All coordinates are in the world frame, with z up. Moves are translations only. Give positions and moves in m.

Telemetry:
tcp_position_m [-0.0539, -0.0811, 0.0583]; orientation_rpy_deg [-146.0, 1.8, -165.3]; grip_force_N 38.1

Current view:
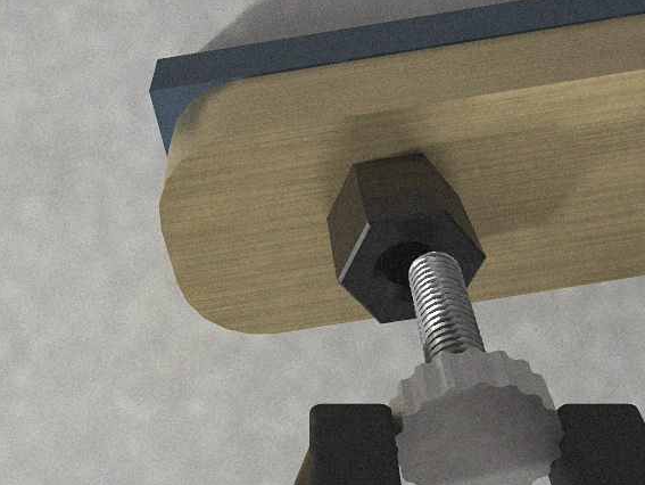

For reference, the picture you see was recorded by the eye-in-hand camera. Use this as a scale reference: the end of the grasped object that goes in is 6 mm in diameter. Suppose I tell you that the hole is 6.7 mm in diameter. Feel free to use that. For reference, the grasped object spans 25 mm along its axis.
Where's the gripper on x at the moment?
-0.0539 m
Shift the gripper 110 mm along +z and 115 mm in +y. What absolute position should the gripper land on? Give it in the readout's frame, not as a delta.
[-0.0539, 0.0339, 0.1683]
